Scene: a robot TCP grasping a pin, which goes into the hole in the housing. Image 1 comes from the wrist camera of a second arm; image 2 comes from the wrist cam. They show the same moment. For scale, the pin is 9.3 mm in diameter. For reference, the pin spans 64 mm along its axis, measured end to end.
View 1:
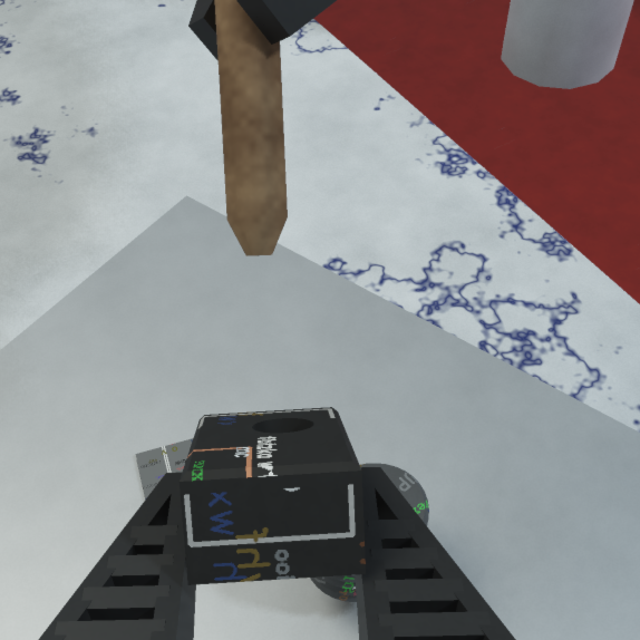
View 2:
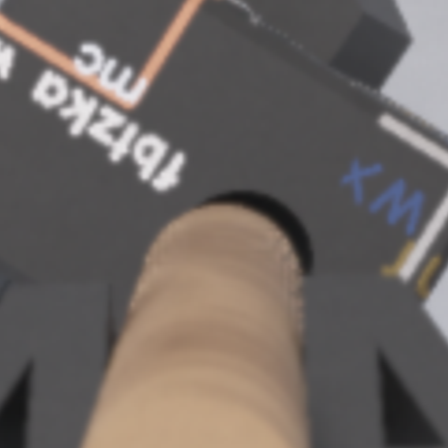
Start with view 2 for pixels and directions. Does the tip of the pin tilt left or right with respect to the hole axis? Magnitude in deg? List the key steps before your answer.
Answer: Tip at (223, 270)
50 mm back along its center line: (199, 441)
If it were straight, that would be at (170, 407)
The difference has a component of 29.5 px right
At about 23.36 px/mm, that's 29.5 / 23.36 = 1.3 mm
Its tail end leans asin(1.3 / 50) = 1° that way, so its tip points left
So: 1 deg left
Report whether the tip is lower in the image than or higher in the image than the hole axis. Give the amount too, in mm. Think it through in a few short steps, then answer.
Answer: Tip at (223, 270), hole at (242, 261)
Gap along the axis ≈ 27.4 mm
Pushed straight in, it lands at (241, 224)
Its miss has a component of 37.2 px toward the top of the picture
Scale that way ≈ 14.18 px/mm
Offset = 37.2 / 14.18 = 2.6 mm
So: 2.6 mm higher
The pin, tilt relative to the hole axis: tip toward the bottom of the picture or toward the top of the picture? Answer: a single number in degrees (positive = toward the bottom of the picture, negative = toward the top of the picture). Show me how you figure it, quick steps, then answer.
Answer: Tip at (223, 270)
50 mm back along its center line: (199, 441)
If it were straight, that would be at (170, 407)
The difference has a component of 33.6 px toward the bottom of the picture
At about 23.31 px/mm, that's 33.6 / 23.31 = 1.4 mm
Its tail end leans asin(1.4 / 50) = 2° that way, so its tip points toward the top of the picture
So: -2
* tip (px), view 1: (259, 255)
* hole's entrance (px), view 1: (283, 425)
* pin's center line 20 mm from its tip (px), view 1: (252, 120)
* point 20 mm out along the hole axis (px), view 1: (275, 302)
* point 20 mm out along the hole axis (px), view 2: (230, 297)
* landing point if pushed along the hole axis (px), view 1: (269, 428)
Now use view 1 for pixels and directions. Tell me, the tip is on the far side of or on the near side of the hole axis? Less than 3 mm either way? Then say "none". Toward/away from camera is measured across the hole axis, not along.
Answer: none
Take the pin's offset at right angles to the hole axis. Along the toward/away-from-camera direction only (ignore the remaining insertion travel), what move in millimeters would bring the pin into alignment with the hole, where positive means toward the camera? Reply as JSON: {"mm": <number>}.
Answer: {"mm": -1.5}
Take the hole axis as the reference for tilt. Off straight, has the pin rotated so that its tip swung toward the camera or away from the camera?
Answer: Toward the camera
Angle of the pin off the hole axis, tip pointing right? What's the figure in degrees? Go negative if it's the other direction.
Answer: -1
